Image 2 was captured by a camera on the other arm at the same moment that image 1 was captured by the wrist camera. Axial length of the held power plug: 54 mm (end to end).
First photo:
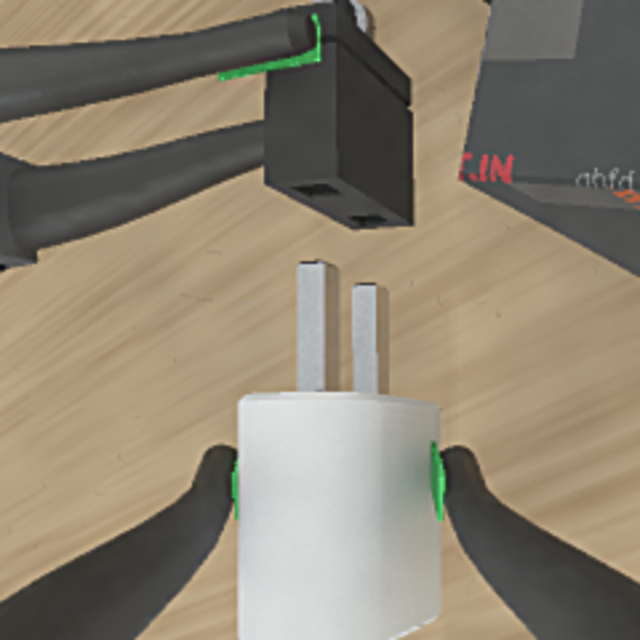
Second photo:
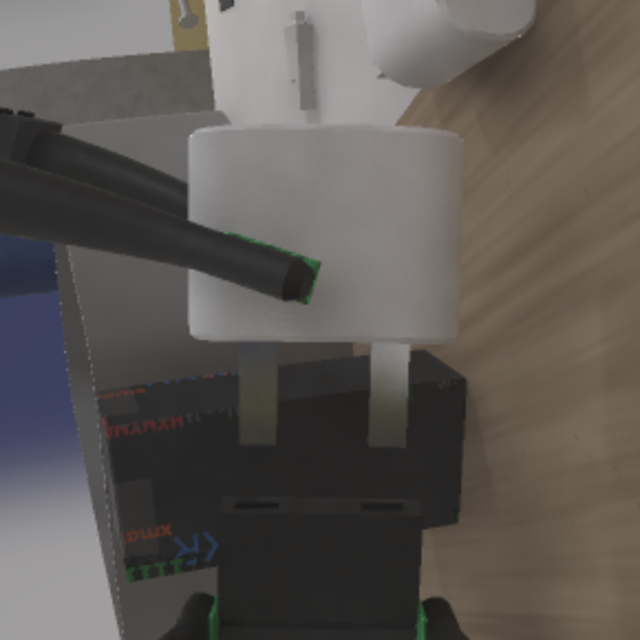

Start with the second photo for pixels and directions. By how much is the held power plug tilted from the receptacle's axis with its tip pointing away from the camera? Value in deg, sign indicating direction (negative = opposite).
0
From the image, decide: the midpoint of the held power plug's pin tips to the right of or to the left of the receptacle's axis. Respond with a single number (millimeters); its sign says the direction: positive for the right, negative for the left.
0.3
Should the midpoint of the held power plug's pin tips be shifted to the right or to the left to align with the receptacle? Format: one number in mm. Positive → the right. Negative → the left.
-0.3
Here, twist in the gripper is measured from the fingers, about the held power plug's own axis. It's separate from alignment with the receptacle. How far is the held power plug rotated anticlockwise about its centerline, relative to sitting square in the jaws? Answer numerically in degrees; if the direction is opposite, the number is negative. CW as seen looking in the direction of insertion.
21
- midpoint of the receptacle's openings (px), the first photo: (345, 206)
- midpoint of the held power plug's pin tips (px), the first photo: (346, 275)
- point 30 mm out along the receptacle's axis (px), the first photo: (345, 403)
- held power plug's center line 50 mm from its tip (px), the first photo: (346, 606)
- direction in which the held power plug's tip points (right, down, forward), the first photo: [0.00, -1.00, 0.03]
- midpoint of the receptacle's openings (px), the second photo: (320, 505)
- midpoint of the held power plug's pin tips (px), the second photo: (322, 446)
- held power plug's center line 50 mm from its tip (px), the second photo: (325, 153)
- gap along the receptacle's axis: 10.6 mm
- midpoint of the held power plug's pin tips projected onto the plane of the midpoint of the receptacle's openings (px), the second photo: (321, 505)
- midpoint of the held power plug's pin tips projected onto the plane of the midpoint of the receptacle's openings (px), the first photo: (346, 207)
